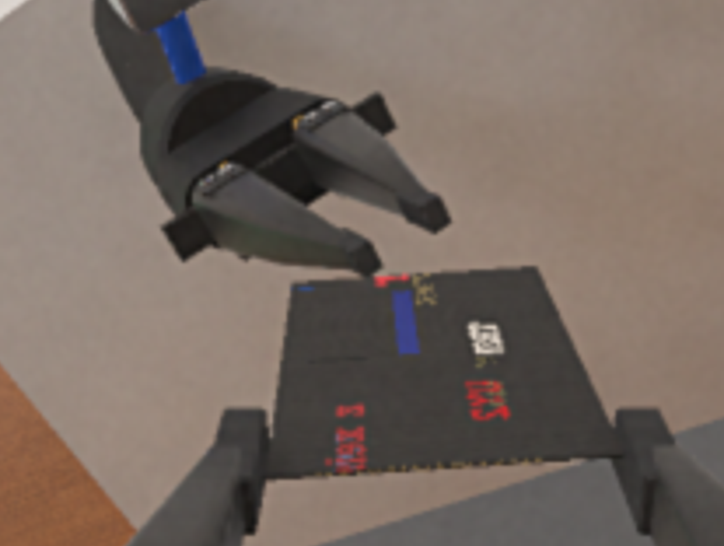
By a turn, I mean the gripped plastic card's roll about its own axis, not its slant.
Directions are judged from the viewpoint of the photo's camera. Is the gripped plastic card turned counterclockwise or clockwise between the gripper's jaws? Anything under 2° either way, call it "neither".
Counterclockwise
